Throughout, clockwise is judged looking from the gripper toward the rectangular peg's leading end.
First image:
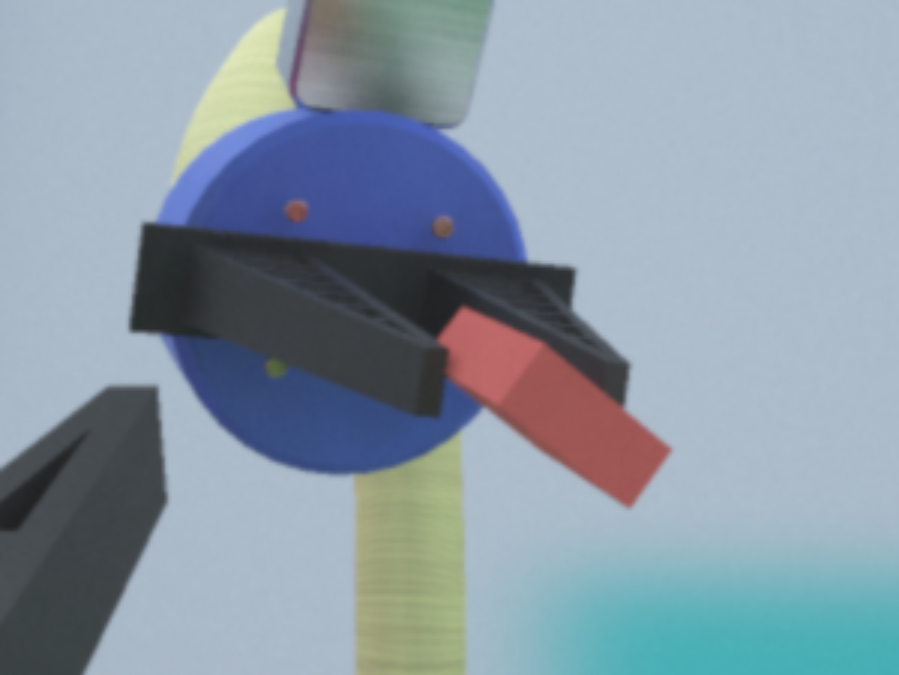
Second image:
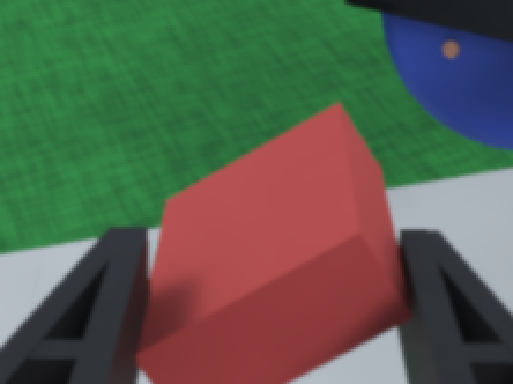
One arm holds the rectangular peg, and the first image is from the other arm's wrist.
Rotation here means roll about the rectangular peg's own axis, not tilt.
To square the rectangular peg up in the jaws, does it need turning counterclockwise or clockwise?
clockwise
